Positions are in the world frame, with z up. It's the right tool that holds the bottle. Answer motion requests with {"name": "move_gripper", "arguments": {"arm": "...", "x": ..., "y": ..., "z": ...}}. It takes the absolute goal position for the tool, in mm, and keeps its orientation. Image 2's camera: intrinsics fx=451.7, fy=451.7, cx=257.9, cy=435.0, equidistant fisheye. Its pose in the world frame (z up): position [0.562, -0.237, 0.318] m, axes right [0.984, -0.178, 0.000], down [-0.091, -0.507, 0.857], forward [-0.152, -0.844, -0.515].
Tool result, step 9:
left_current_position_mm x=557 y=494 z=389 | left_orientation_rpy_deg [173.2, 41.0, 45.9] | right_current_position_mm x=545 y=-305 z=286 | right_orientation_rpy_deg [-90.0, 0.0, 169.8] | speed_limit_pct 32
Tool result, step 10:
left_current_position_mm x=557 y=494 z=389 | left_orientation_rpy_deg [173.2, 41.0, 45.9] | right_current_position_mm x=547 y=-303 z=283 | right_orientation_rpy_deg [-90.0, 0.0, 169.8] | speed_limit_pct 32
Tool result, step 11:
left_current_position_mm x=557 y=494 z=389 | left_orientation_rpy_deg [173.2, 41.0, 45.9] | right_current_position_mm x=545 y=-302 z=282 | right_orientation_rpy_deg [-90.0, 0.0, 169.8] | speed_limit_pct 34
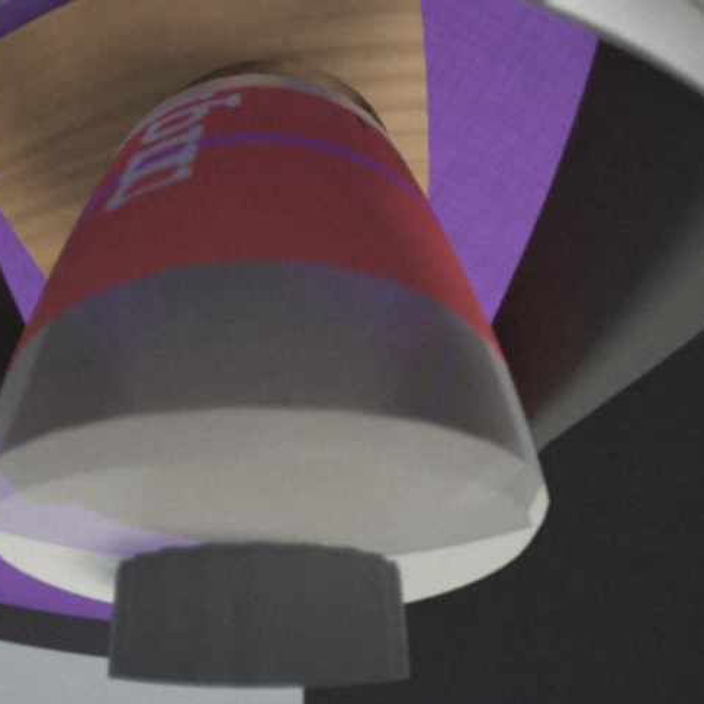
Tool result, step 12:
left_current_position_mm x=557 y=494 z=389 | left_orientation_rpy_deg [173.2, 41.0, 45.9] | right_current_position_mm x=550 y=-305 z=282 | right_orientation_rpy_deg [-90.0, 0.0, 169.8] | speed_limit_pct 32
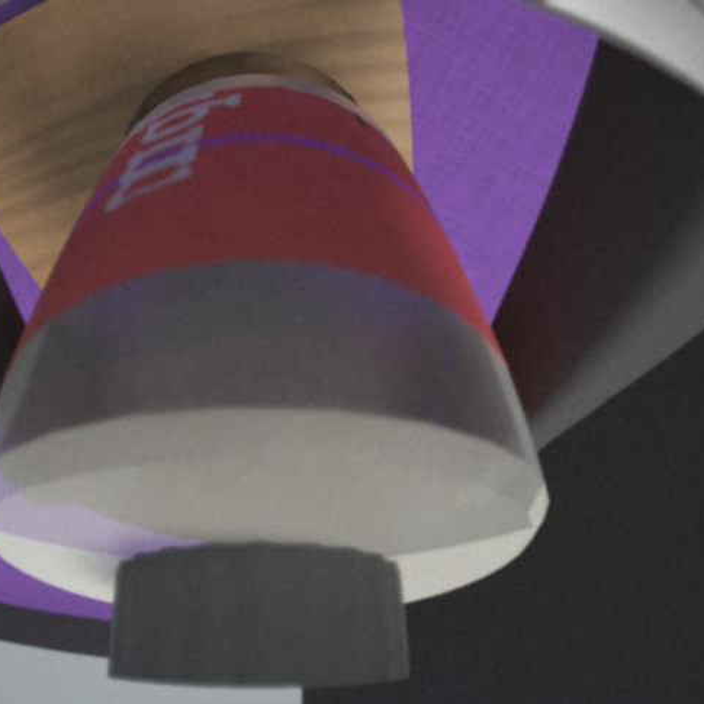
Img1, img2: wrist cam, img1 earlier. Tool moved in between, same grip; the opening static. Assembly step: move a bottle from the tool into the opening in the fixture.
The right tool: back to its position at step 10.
{"name": "move_gripper", "arguments": {"arm": "right", "x": 547, "y": -303, "z": 283}}

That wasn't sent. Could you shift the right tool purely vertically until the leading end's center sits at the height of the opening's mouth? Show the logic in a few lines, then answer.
Now at x=550 y=-305 z=282
Move by x=0 y=0 z=-24
x: 550 + 0 = 550
y: -305 + 0 = -305
z: 282 - 24 = 258
Final answer: {"name": "move_gripper", "arguments": {"arm": "right", "x": 550, "y": -305, "z": 258}}

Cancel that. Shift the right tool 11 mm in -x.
{"name": "move_gripper", "arguments": {"arm": "right", "x": 539, "y": -305, "z": 282}}
